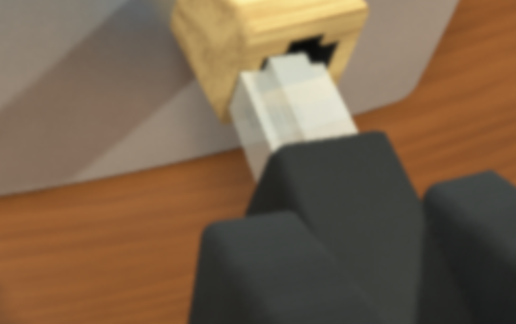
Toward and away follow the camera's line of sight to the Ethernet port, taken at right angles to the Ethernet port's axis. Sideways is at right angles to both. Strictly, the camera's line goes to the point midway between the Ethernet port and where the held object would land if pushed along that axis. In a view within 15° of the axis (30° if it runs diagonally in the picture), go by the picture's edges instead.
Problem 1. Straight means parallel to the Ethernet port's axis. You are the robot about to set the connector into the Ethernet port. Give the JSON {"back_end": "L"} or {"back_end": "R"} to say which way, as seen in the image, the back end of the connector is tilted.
{"back_end": "L"}
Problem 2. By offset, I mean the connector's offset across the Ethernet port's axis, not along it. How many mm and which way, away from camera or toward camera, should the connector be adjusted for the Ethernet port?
2.8 mm away from the camera.
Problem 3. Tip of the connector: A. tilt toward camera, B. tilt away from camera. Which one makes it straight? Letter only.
A
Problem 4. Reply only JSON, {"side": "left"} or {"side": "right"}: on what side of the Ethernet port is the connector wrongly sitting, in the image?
{"side": "left"}
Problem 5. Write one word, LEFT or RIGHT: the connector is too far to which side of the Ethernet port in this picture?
LEFT
